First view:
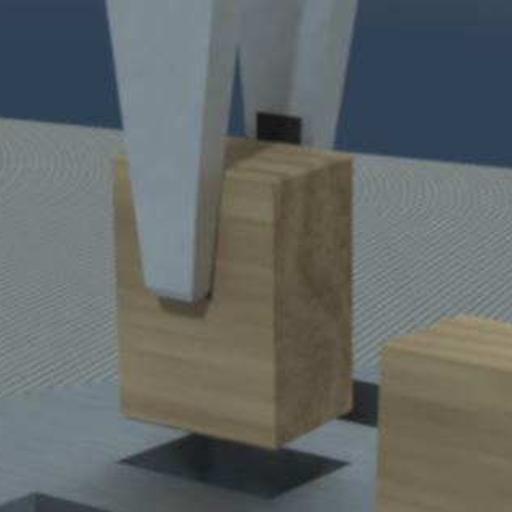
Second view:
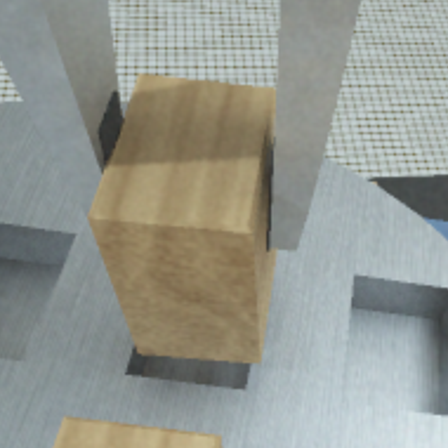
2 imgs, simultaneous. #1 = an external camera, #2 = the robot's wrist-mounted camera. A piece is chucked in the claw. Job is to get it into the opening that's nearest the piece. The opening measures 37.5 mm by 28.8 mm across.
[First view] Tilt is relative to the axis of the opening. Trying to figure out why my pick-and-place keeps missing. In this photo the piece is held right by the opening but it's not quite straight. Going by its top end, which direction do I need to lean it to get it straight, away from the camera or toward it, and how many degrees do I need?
Away from the camera, 2°
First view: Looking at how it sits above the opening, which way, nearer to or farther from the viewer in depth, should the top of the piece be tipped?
Away from the viewer
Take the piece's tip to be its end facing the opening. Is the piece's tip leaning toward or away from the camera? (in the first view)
It's leaning away from the camera.
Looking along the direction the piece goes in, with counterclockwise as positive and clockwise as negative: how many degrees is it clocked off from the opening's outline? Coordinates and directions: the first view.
2°
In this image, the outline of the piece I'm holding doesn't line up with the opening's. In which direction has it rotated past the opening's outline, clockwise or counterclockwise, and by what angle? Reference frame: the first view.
Counterclockwise, 2°.
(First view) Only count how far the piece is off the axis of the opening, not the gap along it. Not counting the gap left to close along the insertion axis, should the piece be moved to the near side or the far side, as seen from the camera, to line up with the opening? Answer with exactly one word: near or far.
near
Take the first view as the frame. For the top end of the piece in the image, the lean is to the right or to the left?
left
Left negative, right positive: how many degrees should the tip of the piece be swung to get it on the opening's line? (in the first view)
-2°
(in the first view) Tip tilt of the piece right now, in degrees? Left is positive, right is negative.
-2°
